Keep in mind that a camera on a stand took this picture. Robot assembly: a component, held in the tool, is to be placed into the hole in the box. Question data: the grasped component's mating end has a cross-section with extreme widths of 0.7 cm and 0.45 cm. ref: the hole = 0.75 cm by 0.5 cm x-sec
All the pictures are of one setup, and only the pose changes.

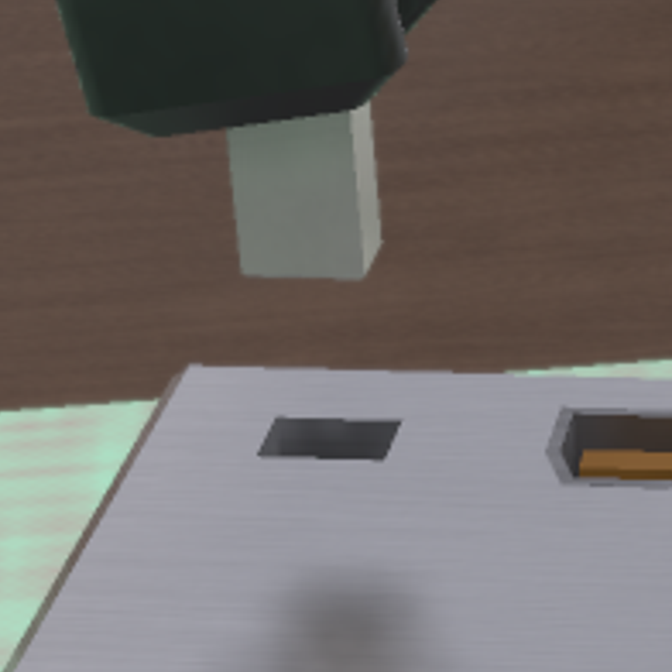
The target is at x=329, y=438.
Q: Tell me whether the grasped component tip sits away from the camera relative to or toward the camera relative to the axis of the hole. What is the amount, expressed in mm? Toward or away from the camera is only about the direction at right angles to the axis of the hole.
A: 0 mm
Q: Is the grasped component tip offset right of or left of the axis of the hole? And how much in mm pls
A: 0 mm
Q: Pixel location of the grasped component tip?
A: x=312, y=263
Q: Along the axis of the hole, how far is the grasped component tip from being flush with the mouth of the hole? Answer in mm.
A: 11 mm

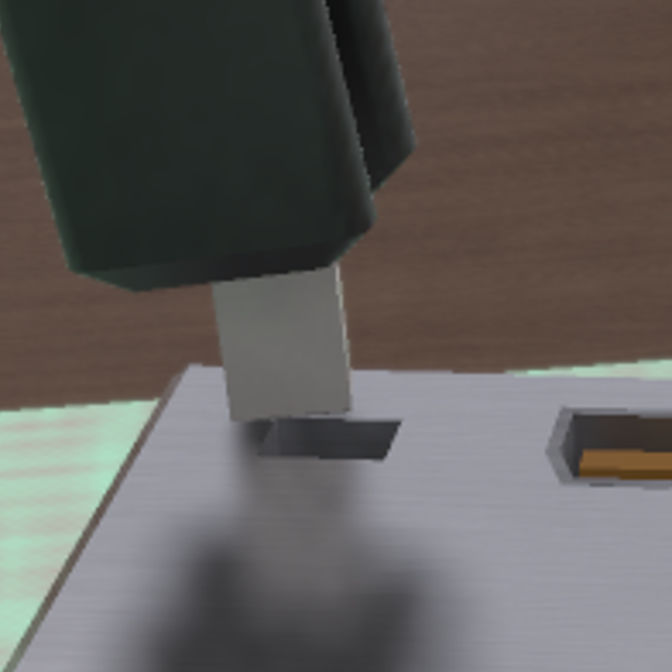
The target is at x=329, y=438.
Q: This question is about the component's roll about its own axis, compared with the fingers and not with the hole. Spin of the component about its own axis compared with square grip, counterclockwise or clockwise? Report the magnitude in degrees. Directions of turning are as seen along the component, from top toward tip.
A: counterclockwise, 13 deg
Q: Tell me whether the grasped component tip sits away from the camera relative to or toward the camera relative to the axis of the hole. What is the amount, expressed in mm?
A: away, 3 mm
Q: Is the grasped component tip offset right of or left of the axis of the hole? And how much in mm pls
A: left, 2 mm
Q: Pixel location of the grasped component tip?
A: x=292, y=401
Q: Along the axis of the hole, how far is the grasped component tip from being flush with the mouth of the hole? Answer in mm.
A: 1 mm

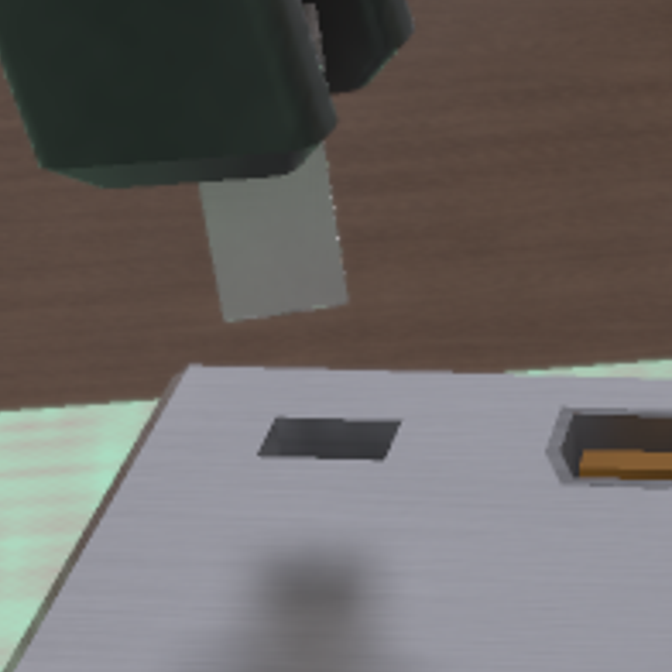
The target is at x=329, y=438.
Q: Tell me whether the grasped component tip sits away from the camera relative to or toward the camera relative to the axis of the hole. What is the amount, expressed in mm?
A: away, 1 mm
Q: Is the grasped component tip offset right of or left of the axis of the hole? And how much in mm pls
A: left, 2 mm
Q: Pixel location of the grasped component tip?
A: x=284, y=296
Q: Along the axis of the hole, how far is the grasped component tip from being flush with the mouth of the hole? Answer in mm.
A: 9 mm

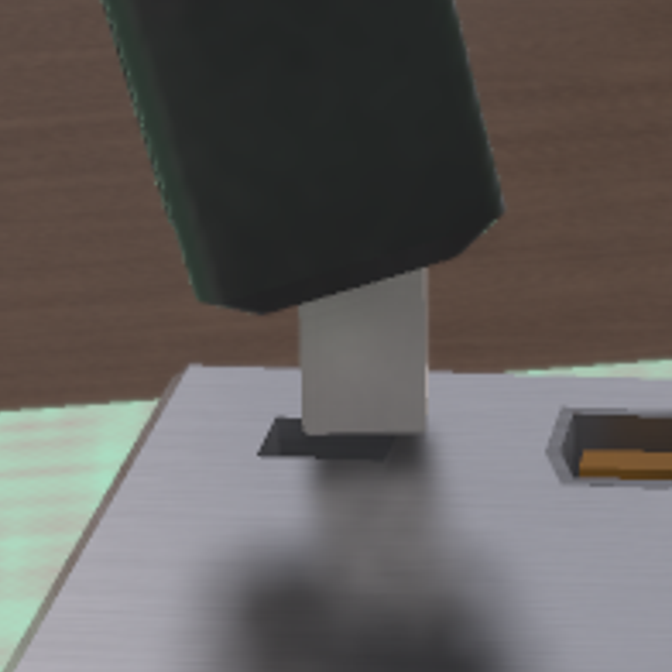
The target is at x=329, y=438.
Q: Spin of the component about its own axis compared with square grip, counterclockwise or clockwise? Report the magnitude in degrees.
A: clockwise, 13 deg
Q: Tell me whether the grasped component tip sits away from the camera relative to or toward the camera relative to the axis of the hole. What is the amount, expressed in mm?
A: 0 mm
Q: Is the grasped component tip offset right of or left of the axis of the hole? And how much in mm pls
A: right, 2 mm
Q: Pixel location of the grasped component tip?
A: x=366, y=423
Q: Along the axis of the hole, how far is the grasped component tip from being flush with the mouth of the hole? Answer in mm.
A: 1 mm

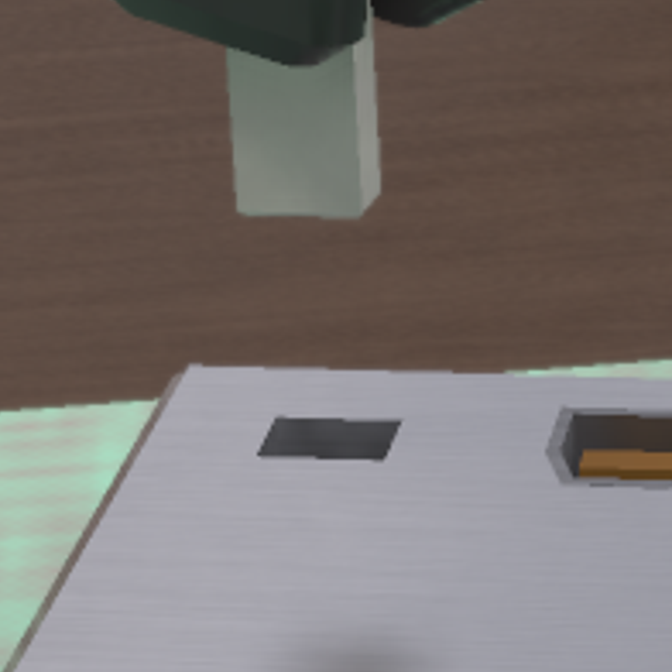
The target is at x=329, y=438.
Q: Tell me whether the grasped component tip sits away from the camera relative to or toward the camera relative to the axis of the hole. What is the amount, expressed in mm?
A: toward, 1 mm
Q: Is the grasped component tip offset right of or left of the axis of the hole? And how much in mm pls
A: 0 mm
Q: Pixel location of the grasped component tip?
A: x=309, y=206
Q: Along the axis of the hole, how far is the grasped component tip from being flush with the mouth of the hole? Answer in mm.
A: 15 mm

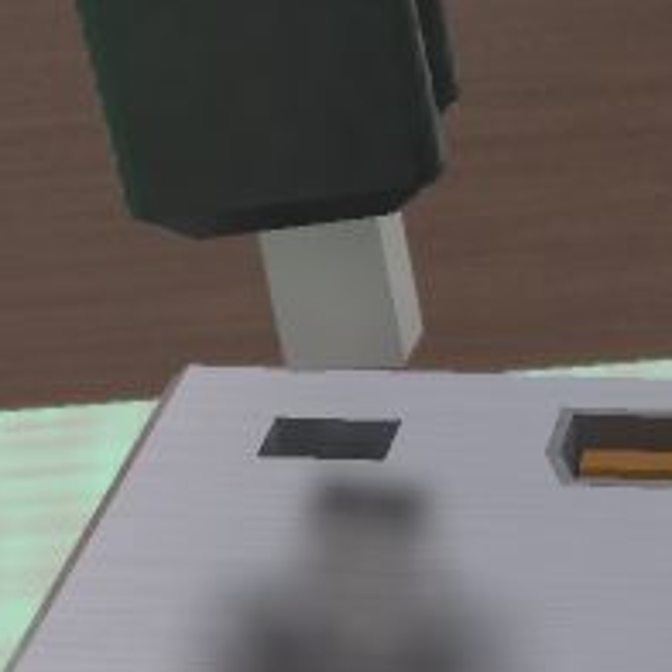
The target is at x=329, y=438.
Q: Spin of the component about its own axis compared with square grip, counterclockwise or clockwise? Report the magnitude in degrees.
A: clockwise, 8 deg
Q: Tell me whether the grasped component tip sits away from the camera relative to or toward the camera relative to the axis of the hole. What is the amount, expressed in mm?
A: away, 1 mm
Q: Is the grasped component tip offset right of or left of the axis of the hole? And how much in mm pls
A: right, 2 mm
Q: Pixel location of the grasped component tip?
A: x=356, y=354
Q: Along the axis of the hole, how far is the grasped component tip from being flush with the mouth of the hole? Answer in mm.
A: 5 mm

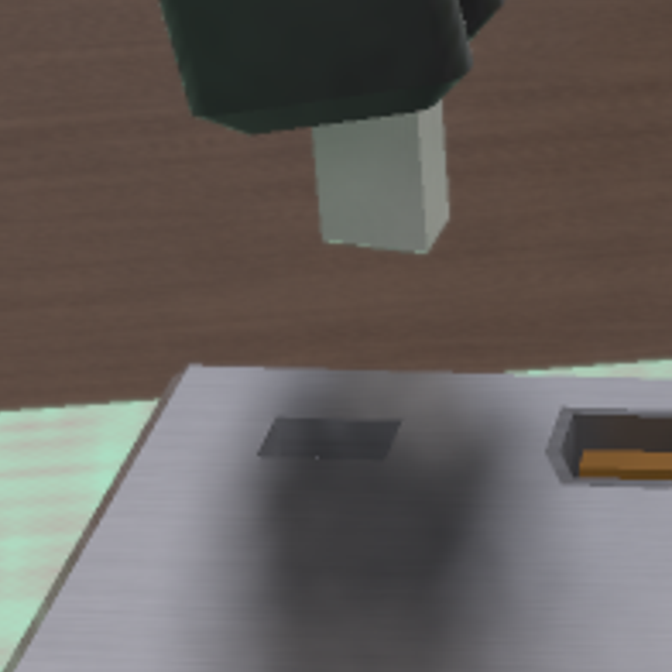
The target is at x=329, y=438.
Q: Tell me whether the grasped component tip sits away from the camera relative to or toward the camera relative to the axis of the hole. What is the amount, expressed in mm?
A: away, 26 mm
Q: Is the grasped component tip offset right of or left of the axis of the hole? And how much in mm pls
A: right, 5 mm
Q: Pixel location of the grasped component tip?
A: x=386, y=232
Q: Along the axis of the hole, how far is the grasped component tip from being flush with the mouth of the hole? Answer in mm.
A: 1 mm

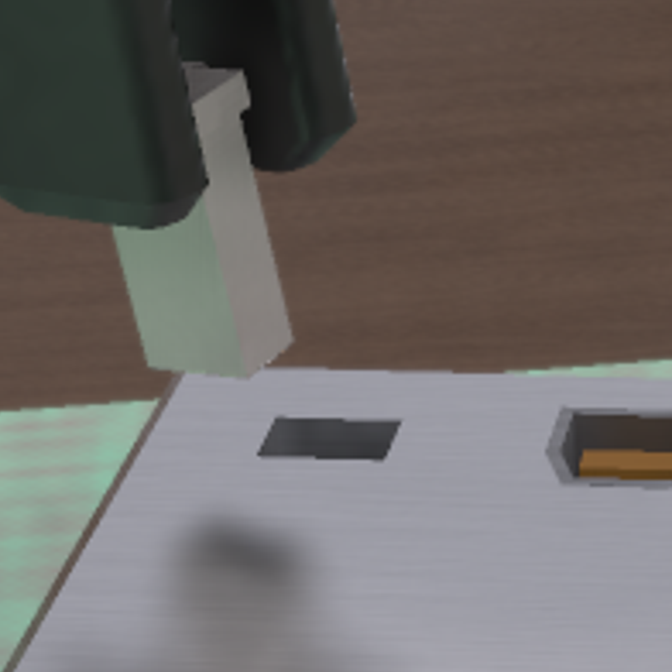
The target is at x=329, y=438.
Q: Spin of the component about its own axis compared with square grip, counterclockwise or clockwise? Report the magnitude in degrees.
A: counterclockwise, 12 deg
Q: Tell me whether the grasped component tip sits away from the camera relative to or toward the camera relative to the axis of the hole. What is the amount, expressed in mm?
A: toward, 1 mm
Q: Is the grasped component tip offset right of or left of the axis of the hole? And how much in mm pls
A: left, 6 mm
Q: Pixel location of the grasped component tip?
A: x=222, y=358
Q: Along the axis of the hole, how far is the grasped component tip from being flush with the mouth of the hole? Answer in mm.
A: 6 mm
